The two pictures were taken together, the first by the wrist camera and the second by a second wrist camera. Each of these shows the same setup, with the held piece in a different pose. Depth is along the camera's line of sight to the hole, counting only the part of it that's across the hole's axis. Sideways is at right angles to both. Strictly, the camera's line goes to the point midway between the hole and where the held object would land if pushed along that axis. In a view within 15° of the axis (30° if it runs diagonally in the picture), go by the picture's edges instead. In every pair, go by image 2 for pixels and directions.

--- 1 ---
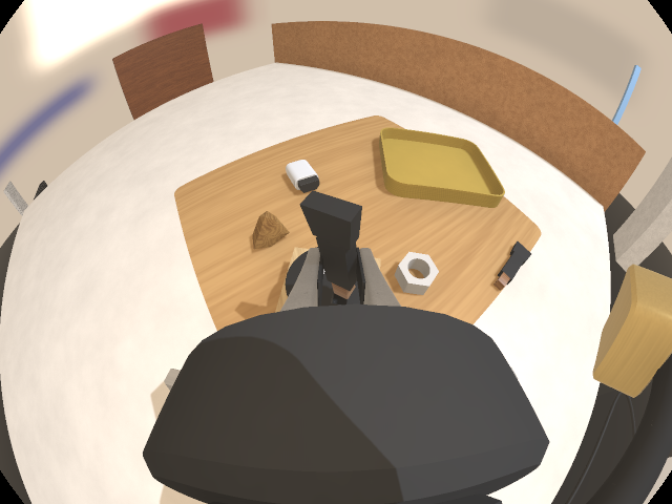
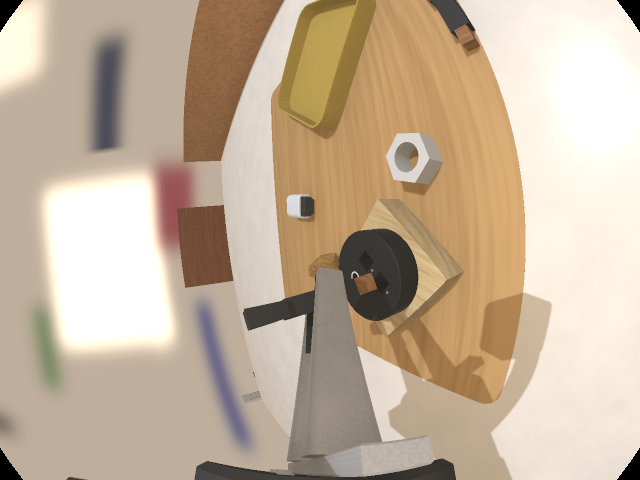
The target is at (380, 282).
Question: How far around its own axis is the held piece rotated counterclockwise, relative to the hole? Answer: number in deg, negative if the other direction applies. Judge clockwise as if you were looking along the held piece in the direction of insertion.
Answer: -22

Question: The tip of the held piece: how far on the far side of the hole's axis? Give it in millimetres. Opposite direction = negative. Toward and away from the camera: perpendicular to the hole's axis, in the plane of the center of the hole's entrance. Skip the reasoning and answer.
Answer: -3

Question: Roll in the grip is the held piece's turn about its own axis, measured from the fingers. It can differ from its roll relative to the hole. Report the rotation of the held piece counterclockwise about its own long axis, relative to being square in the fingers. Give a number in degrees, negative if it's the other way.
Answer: -31

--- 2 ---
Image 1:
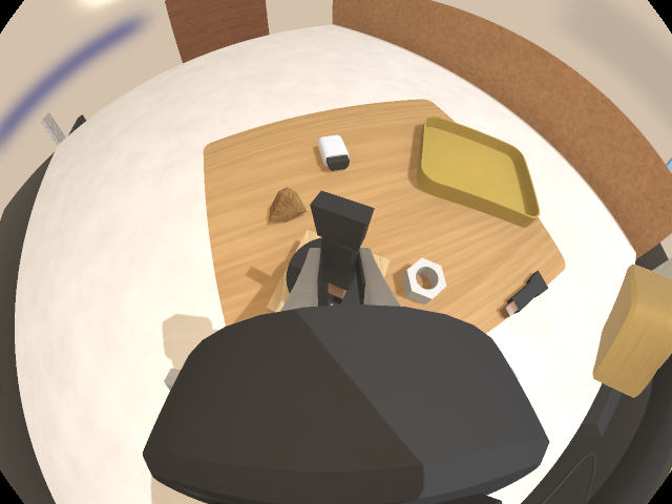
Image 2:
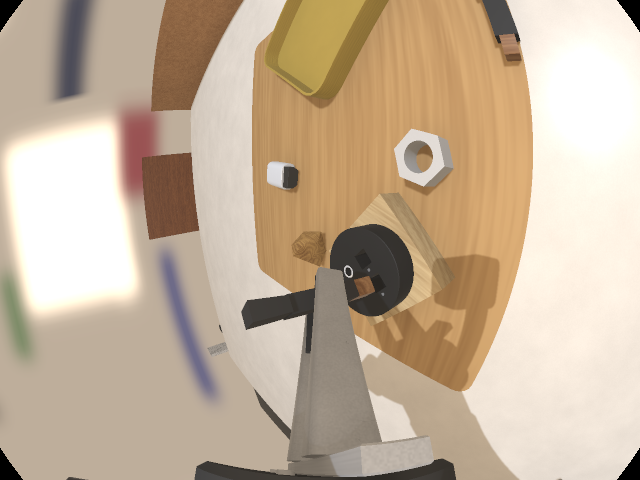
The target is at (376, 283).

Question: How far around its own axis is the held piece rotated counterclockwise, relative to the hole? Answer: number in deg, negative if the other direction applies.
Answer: -4

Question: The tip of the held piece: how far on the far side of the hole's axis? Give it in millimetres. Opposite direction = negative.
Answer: -1

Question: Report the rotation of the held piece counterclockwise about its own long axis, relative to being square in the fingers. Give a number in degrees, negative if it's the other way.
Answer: -26

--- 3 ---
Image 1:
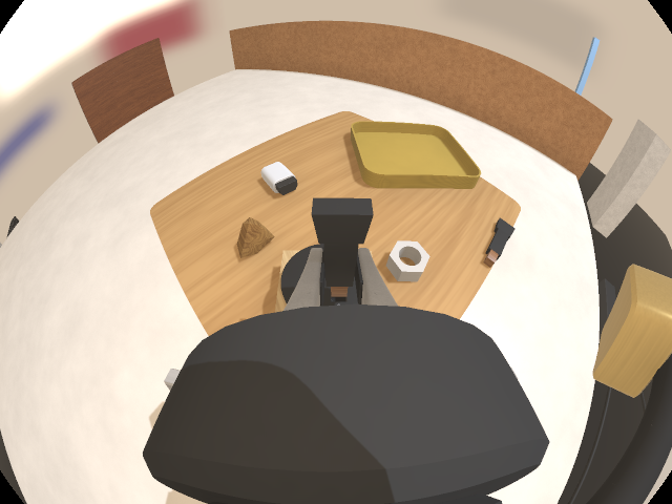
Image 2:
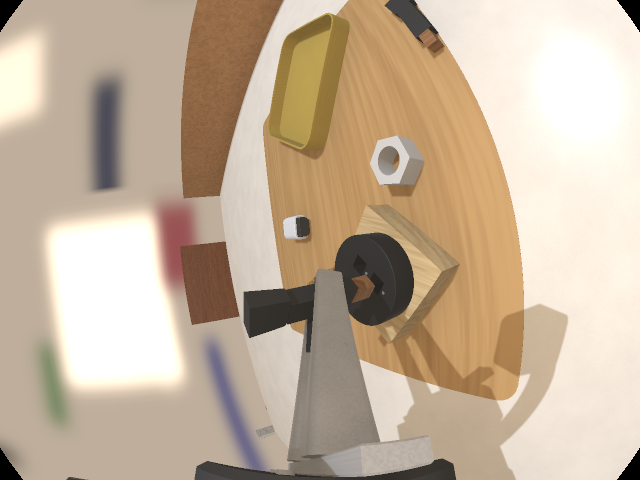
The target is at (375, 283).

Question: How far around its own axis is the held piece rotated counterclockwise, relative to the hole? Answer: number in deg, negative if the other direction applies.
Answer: 0

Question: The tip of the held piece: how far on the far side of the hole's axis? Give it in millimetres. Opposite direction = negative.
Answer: 0

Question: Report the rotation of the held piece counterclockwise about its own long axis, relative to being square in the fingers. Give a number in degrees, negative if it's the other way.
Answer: 0

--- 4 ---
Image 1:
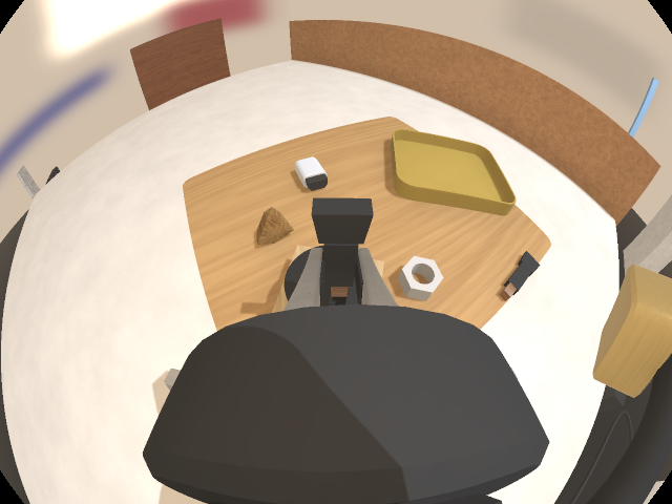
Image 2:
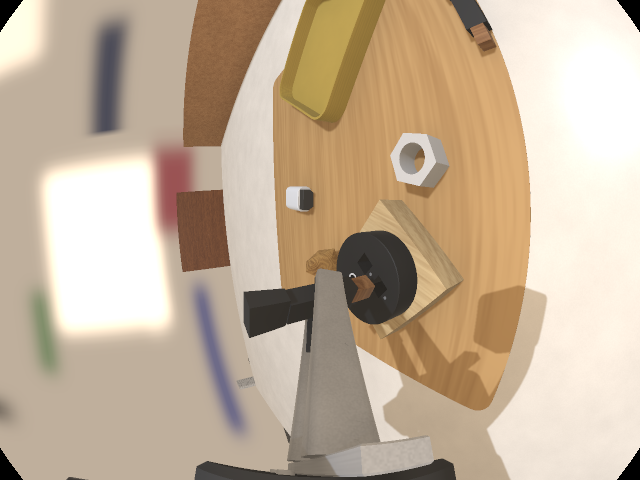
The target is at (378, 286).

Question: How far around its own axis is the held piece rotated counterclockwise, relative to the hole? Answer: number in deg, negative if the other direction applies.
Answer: 13

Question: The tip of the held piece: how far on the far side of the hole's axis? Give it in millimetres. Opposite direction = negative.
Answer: 1

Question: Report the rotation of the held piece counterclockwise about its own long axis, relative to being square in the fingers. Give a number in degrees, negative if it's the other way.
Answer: 0

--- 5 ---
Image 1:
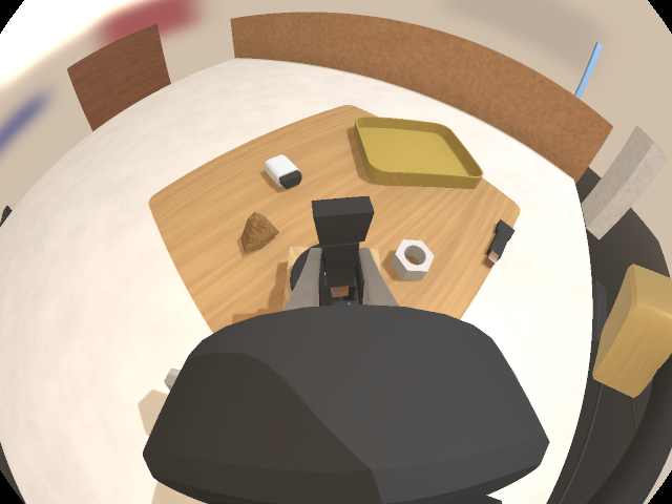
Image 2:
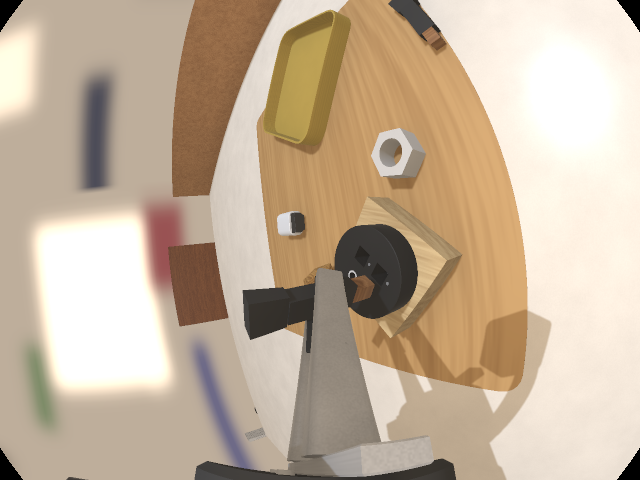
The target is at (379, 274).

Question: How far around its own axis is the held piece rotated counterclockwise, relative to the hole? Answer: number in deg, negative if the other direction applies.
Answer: 8

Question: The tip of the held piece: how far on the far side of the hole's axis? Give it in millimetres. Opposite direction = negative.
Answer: 5

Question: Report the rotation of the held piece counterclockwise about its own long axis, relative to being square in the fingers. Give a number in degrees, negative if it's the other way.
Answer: 8
